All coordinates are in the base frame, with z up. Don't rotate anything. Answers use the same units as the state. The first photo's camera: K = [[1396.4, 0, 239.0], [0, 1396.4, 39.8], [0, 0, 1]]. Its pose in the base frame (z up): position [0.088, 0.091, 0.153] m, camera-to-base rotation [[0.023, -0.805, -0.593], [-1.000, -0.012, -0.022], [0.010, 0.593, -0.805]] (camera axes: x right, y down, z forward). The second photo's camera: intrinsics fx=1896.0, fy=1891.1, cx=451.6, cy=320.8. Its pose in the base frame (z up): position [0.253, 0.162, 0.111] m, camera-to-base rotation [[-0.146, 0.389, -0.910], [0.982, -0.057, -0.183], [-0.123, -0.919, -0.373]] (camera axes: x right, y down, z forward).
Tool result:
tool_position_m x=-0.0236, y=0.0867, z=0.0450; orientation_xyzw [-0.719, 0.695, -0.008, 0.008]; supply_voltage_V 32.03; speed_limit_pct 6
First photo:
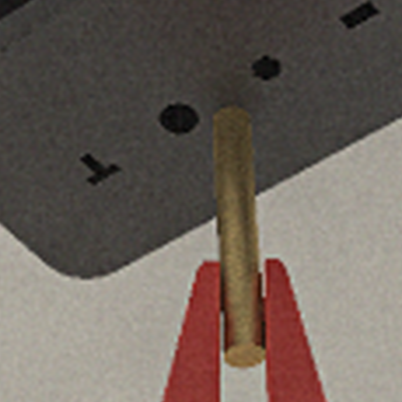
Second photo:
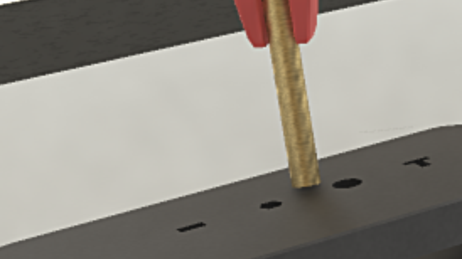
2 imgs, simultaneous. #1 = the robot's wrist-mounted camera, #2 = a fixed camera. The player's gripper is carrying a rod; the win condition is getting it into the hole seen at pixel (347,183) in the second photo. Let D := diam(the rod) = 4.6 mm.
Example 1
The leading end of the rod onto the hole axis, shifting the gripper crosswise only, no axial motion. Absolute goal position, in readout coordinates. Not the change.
x=-0.0240, y=0.0930, z=0.0450
